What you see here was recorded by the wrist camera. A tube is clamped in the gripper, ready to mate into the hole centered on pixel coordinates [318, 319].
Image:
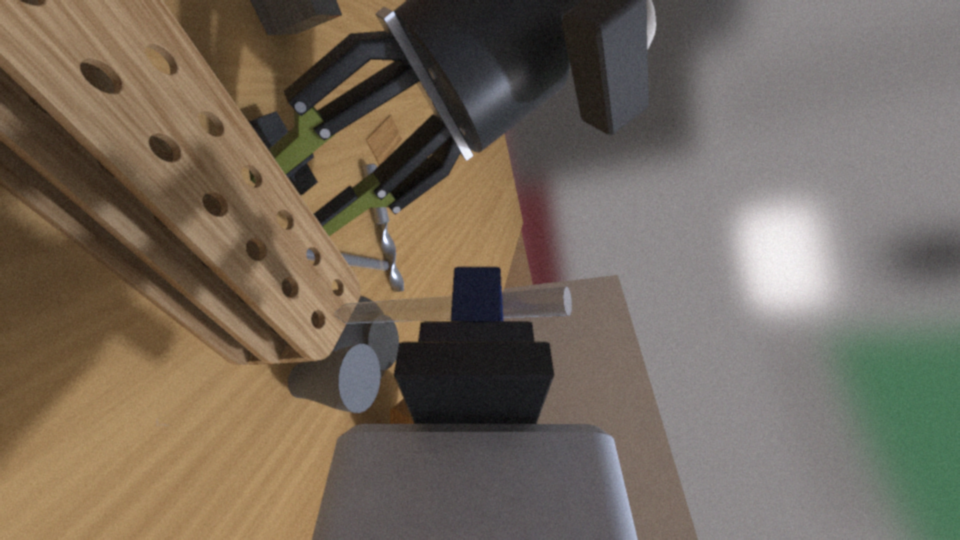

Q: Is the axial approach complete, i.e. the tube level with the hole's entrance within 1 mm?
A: no

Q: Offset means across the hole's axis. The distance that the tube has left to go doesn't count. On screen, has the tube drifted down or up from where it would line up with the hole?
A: Up

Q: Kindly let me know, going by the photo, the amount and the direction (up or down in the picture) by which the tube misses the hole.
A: Up, 1 mm

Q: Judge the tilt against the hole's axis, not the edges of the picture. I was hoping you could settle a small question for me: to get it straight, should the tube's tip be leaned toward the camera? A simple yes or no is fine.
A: Yes

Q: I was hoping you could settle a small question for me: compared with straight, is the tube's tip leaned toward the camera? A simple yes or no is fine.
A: No
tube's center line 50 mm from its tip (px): [427, 308]
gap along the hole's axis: 18 mm

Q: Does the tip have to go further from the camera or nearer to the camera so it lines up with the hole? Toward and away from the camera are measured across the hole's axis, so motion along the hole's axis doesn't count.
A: further

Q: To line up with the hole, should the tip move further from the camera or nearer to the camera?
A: further
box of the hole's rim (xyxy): [311, 309, 325, 328]
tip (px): [335, 314]
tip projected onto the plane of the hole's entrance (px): [302, 317]

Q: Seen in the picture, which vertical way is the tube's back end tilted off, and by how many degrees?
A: Down, 2°

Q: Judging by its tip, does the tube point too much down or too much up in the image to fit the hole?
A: up
